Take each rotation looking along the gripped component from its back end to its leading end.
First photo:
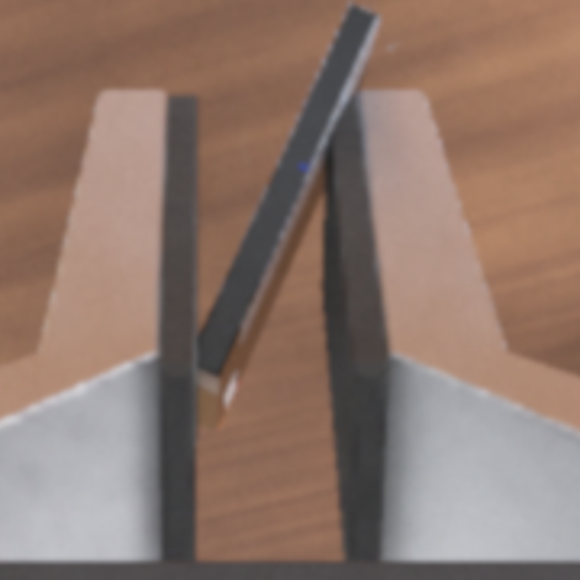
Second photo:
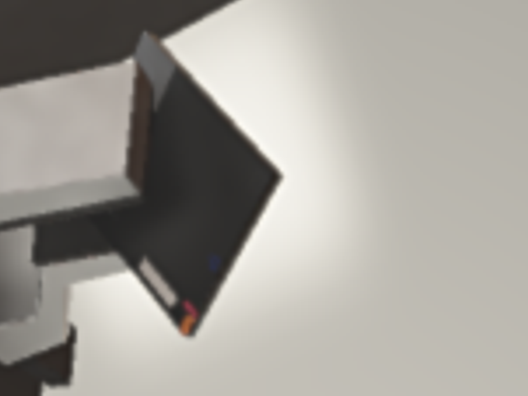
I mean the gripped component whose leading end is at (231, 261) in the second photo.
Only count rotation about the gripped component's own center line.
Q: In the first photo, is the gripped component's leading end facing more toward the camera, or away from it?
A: away
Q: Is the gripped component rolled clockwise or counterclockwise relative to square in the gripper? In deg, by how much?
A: 25 degrees clockwise
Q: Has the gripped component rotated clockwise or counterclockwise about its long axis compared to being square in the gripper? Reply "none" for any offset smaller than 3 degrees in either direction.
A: clockwise
